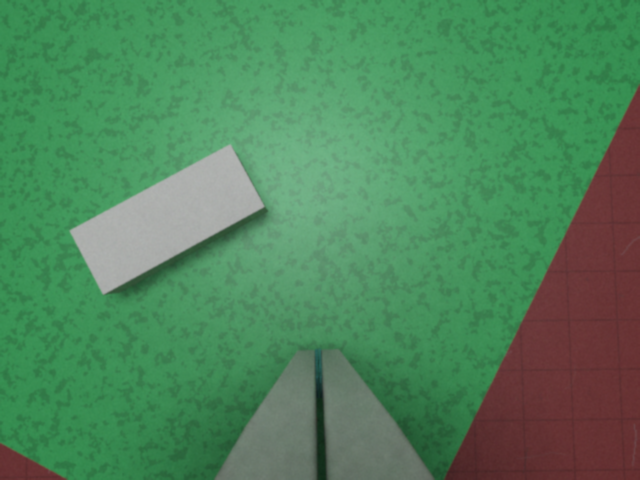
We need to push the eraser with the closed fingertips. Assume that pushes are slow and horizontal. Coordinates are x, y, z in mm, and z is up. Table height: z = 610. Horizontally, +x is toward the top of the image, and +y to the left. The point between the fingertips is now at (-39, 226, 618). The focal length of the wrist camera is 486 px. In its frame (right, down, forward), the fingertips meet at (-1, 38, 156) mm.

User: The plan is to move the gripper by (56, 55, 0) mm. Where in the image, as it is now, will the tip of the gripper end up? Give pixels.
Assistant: (151, 183)

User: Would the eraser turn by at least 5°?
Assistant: Yes.
